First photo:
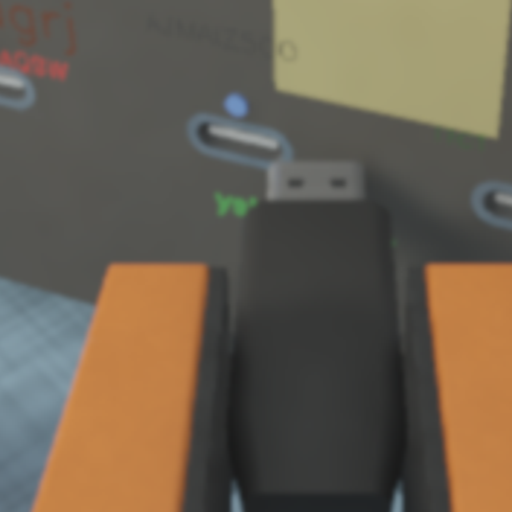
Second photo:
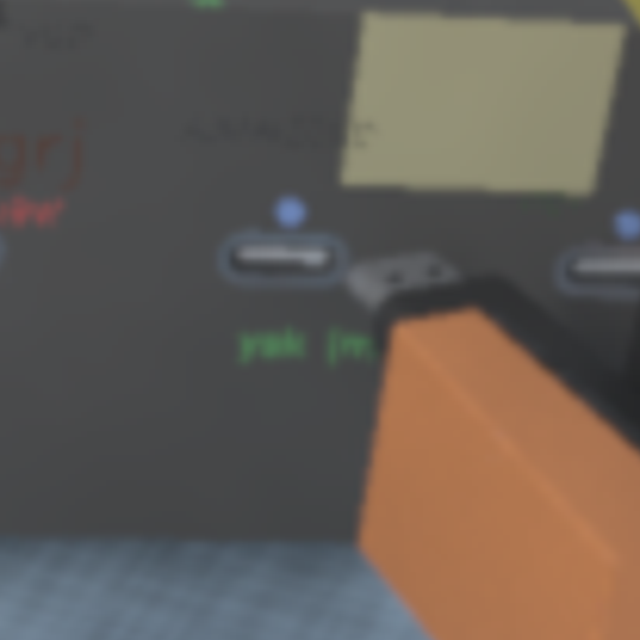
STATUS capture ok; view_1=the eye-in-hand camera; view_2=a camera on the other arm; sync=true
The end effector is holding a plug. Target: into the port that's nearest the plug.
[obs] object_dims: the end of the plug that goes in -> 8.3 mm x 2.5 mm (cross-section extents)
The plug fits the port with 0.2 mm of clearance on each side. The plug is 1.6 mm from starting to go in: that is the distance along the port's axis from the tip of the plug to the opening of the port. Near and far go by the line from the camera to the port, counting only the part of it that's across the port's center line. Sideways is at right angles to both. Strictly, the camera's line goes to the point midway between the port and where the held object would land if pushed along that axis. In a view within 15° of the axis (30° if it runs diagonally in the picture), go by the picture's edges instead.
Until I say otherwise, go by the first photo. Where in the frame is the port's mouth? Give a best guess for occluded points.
[239, 142]

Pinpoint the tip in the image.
[317, 170]

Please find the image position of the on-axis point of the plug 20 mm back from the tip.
[317, 344]

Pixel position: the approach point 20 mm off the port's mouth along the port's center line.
[132, 288]

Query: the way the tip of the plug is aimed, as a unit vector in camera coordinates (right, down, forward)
[0.00, -0.52, 0.85]

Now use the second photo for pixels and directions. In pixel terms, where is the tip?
[390, 270]

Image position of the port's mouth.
[283, 259]

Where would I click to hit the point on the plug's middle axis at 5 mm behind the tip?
[424, 300]

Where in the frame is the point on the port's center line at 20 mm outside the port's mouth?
[320, 390]

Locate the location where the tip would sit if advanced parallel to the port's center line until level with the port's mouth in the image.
[387, 260]

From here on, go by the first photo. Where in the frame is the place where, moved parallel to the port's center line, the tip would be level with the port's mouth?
[323, 160]

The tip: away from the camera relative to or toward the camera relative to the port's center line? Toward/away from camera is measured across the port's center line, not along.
Toward

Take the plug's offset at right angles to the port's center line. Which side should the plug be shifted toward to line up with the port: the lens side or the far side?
the far side

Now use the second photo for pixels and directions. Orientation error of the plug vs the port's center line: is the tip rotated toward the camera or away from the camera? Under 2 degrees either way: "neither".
Toward

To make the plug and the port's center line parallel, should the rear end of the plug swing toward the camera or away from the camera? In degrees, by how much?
9 degrees toward
